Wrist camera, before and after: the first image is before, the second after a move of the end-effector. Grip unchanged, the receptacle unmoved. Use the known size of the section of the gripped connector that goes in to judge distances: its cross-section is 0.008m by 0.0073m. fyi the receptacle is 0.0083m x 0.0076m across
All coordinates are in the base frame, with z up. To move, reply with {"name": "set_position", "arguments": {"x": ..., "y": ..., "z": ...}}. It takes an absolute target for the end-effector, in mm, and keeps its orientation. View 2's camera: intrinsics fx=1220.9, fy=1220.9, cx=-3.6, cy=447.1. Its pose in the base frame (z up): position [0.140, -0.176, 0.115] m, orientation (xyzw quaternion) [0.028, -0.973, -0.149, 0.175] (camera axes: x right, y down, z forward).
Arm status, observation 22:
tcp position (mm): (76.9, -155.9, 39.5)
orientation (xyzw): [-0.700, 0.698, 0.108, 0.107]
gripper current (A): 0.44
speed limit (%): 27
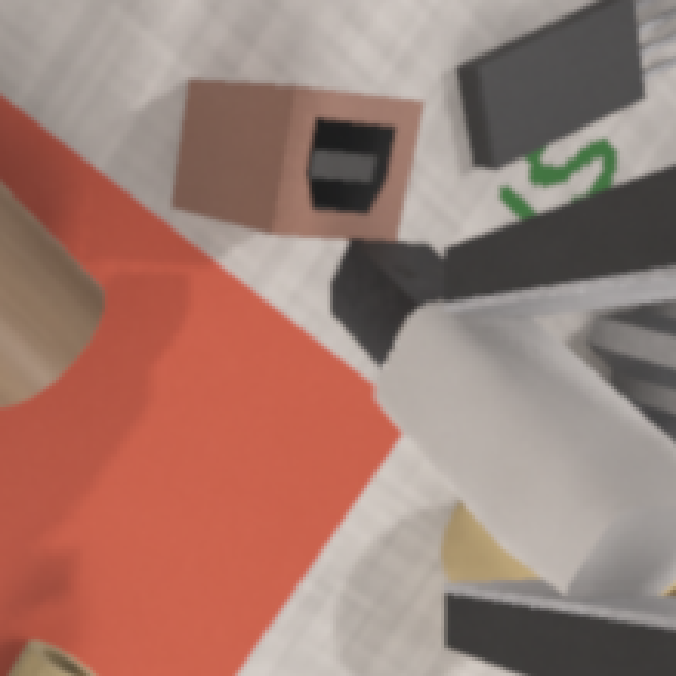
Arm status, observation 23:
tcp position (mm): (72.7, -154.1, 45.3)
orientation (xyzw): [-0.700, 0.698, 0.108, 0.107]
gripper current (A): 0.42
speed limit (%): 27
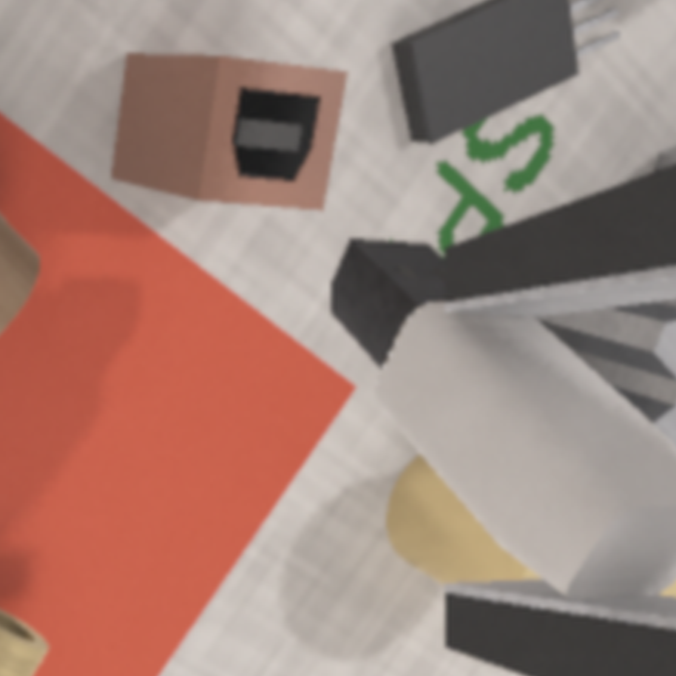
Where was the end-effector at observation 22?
(76.9, -155.9, 39.5)
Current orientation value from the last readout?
[-0.700, 0.698, 0.108, 0.107]
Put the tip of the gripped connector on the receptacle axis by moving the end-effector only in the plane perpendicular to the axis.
{"name": "set_position", "arguments": {"x": 79.4, "y": -164.7, "z": 45.3}}
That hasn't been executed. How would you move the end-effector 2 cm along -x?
{"name": "set_position", "arguments": {"x": 52.7, "y": -154.1, "z": 45.3}}
